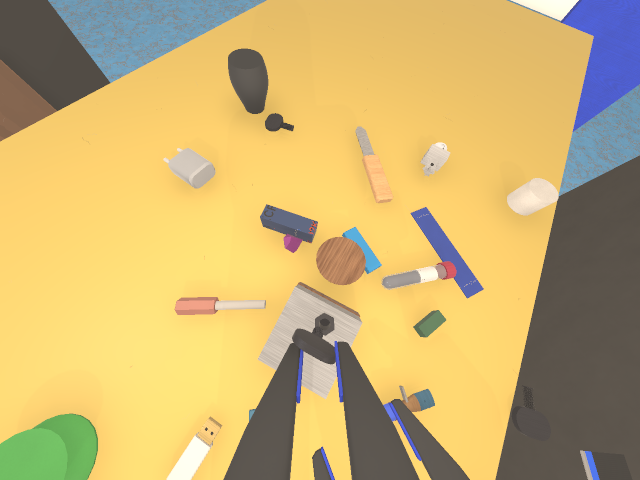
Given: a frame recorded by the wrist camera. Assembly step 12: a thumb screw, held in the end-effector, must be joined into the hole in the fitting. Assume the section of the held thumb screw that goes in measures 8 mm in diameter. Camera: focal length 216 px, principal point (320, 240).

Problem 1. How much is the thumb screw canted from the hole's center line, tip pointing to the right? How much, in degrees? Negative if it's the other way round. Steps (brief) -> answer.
Tip at (317, 332)
30 mm back along its center line: (315, 347)
If it were straight, that would be at (315, 347)
The difference has a component of 0.0 px to the right
At about 1.69 px/mm, that's 0.0 / 1.69 = 0.0 mm
Its back end leans asin(0.0 / 30) = 0° that way
Answer: 0
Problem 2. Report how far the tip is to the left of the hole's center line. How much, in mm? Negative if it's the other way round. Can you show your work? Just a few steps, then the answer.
Tip at (317, 332), hole at (324, 324)
Gap along the axis ≈ 11.9 mm
Pushed straight in, it lands at (318, 327)
Its miss has a component of 5.5 px to the left
Scale that way ≈ 1.27 px/mm
Offset = 5.5 / 1.27 = 4.3 mm
Answer: 4.3
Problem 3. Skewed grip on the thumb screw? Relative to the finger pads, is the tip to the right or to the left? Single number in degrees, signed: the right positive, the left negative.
3
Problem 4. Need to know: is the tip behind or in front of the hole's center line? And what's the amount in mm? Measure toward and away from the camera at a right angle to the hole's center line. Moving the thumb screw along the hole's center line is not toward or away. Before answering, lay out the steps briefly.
Tip at (317, 332), hole at (324, 324)
Gap along the axis ≈ 11.9 mm
Pushed straight in, it lands at (318, 327)
Its miss has a component of 3.9 px away from the viewer
Scale that way ≈ 1.32 px/mm
Offset = 3.9 / 1.32 = 3.0 mm
Answer: behind, 3.0 mm
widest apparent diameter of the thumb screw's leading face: 11 px
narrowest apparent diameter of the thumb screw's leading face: 10 px
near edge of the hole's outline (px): (325, 318)
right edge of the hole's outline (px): (330, 325)
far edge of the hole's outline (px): (323, 330)
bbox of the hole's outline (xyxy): [319, 318, 330, 330]
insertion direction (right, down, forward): [0.05, 0.12, 0.99]
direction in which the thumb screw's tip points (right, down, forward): [0.05, 0.12, 0.99]
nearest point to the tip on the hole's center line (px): (324, 328)
